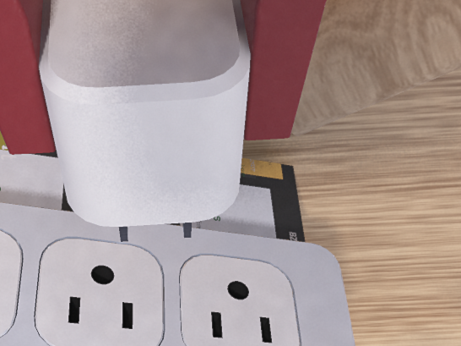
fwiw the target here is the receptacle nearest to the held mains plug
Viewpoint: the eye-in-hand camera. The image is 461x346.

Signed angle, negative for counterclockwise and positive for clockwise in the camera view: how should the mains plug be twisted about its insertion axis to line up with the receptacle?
2.3°
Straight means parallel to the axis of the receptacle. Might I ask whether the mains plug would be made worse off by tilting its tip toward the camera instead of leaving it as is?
No
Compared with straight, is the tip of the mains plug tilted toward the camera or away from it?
The tip is tilted 3.4° away from the camera.
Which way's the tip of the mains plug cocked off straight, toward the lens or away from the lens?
Away
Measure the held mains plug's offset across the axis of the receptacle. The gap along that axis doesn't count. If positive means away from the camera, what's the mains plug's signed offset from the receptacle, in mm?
+3 mm
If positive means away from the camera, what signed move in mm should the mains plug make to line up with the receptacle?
-3 mm
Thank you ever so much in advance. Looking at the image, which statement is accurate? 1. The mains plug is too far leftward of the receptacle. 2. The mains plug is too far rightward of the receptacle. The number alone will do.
2
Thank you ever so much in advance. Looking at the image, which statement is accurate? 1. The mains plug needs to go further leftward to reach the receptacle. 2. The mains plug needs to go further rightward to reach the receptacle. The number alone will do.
1
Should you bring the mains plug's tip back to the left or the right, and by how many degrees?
The left, 13.9°
